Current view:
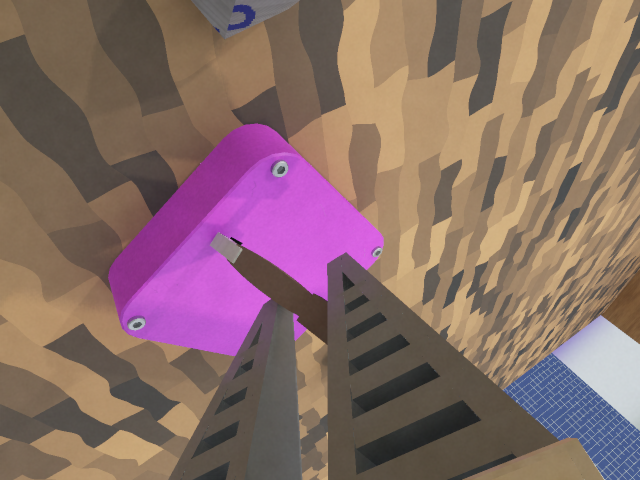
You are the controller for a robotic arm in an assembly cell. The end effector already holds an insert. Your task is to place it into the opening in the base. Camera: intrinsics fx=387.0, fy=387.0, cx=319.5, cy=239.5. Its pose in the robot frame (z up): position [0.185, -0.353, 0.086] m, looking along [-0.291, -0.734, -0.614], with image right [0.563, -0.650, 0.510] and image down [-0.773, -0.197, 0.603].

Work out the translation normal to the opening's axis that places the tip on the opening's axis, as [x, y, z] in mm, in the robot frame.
[-1.0, -4.6, 0.0]
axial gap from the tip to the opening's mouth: 0.7 mm
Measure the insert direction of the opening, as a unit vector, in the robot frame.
[0.00, 0.00, -1.00]
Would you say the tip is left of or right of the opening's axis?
left
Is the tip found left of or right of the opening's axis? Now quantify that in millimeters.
left, 2.0 mm
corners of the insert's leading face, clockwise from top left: x=217, y=231, x=228, y=237, x=220, y=250, x=209, y=245
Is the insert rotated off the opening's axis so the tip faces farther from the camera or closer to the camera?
farther
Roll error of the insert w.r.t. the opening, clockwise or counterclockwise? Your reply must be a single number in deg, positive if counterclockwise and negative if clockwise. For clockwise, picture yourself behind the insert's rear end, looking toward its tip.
-1
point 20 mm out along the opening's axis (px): x=265, y=301
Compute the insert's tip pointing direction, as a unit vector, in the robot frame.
[-0.26, 0.08, -0.96]
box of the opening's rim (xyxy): [220, 237, 242, 254]
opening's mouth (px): x=231, y=246
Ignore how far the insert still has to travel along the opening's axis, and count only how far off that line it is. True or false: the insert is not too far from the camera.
True
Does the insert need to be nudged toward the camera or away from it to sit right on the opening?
Away from it
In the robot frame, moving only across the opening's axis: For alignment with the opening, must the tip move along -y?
yes
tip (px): x=219, y=241
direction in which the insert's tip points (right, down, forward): [-0.69, -0.39, 0.61]
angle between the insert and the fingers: 41 degrees
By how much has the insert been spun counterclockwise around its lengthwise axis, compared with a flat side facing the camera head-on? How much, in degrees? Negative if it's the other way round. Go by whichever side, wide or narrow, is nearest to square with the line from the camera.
7
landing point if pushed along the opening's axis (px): x=218, y=239
